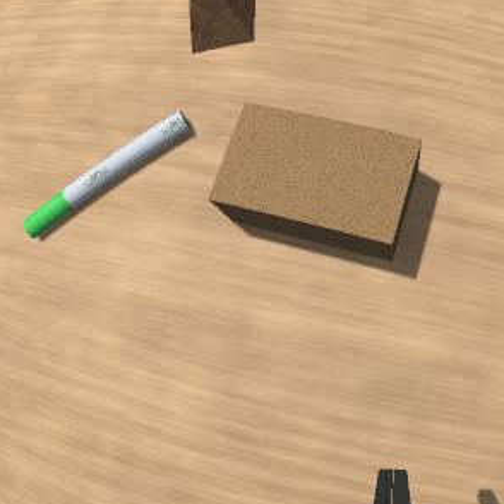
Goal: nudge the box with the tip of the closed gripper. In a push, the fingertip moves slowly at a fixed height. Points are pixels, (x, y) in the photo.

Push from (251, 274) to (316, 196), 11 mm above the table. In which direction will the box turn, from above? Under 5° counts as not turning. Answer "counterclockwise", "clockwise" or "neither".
neither
